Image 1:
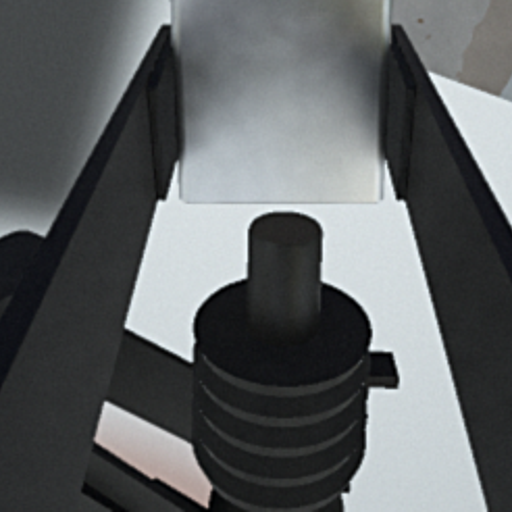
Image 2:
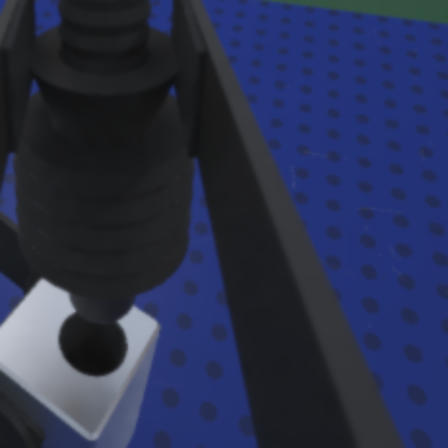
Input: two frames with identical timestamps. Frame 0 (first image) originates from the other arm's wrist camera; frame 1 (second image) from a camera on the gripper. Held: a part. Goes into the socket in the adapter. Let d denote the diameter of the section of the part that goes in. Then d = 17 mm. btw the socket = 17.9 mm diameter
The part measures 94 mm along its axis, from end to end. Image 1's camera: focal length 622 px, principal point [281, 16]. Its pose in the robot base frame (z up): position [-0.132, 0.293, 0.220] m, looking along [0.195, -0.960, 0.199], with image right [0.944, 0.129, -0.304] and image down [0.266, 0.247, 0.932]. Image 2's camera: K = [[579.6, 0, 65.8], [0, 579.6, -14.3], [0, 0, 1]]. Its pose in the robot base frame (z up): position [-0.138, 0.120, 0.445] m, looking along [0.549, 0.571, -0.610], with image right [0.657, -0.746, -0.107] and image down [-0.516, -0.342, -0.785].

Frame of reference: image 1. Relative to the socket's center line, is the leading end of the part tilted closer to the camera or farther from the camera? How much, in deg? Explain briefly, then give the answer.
Leading end at [285, 226]
50 mm back along its center line: [278, 427]
If it were straight, that would be at [285, 407]
The difference has a component of 21.8 px closer to the camera
At about 3.63 px/mm, that's 21.8 / 3.63 = 6.0 mm
Its tail end leans asin(6.0 / 50) = 7° that way, so its leading end points farther from the camera
Answer: 7° farther
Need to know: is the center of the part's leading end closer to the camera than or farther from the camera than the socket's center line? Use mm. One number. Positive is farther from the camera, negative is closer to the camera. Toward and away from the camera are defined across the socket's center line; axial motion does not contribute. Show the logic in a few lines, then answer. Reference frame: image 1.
Image 1: leading end at [285, 226], socket at [289, 149]
Image 2: leading end at [102, 294], socket at [93, 340]
Let g be the gap along the axis, d the offset away from image 1's camera, and s the offset to the right in image 1
s ≈ -0.8 mm
In image 1 it looks 17.1 mm out along the axis: 0.9 g - 0.45 d = 17.1
In image 2 it looks 0.2 mm across the axis (right is positive): 0.93 d + 0.36 s = 0.2
Solving: g = 19.3 mm, d = 0.5 mm
Answer: 0.5
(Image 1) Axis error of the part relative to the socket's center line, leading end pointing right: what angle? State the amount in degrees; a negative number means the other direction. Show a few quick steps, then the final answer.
Leading end at [285, 226]
50 mm back along its center line: [278, 427]
If it were straight, that would be at [285, 407]
The difference has a component of 6.3 px left
At about 4.16 px/mm, that's 6.3 / 4.16 = 1.5 mm
Its tail end leans asin(1.5 / 50) = 2° that way, so its leading end points right
Answer: 2
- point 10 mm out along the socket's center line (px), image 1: [289, 190]
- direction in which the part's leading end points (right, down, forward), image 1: [0.03, -0.99, -0.13]
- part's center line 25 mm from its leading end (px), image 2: [102, 219]
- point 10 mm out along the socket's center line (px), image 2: [97, 316]
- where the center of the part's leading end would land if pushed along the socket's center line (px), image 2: [93, 344]
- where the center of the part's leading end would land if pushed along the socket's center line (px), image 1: [286, 148]
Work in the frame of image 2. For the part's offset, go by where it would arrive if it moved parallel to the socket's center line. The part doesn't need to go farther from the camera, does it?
Yes, it does.
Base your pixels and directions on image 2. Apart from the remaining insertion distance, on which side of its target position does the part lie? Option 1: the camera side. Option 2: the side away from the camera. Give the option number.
1
